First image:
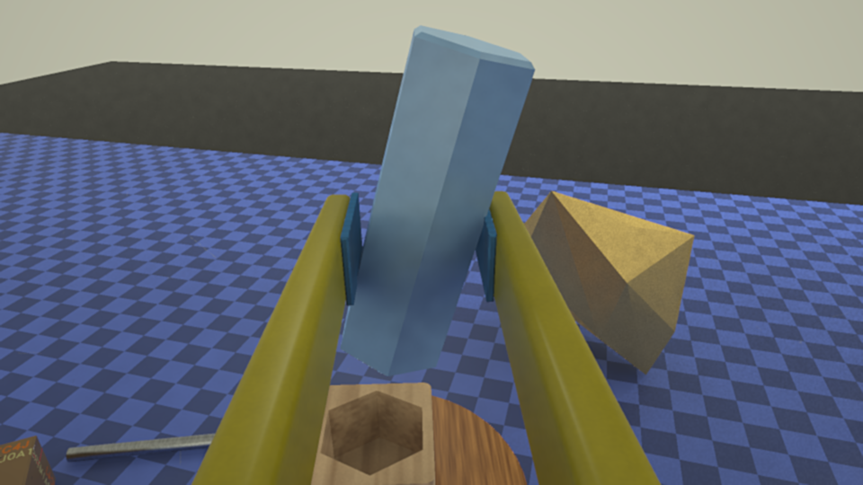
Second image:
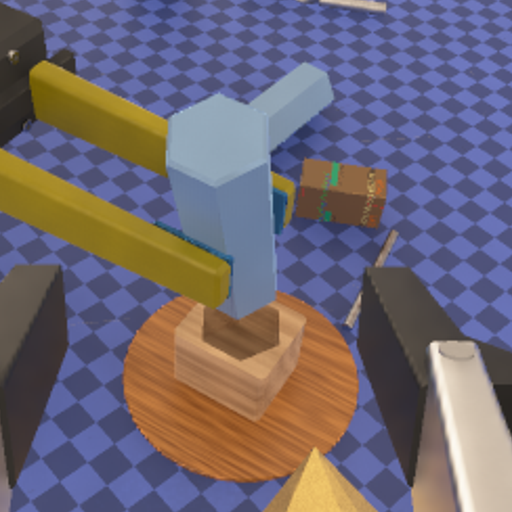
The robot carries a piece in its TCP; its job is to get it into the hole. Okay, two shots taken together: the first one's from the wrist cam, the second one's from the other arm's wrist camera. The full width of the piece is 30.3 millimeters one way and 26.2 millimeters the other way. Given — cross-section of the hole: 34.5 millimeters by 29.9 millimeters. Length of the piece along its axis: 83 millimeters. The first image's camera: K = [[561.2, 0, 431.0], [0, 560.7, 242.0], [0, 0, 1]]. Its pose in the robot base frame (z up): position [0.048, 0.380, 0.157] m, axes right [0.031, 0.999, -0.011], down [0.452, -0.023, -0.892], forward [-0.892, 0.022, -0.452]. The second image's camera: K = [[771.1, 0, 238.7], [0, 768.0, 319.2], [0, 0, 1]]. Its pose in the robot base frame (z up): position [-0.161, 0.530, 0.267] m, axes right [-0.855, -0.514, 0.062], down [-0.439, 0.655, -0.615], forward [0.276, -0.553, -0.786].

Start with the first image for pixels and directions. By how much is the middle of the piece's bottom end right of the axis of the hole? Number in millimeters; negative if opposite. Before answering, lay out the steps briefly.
Tip at (388, 344), hole at (373, 429)
Gap along the axis ≈ 31.6 mm
Pushed straight in, it lands at (393, 427)
Its miss has a component of 19.8 px right
Scale that way ≈ 3.29 px/mm
Offset = 19.8 / 3.29 = 6.0 mm
Answer: +6.0
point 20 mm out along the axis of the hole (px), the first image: (369, 377)
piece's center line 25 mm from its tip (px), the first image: (410, 268)
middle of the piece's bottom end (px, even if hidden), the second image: (239, 282)
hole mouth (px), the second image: (241, 325)
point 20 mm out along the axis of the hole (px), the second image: (244, 292)
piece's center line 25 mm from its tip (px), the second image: (233, 247)
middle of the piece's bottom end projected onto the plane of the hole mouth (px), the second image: (233, 335)
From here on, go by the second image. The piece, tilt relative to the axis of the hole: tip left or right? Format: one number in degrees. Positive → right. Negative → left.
+6
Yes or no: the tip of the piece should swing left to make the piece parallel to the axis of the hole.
yes
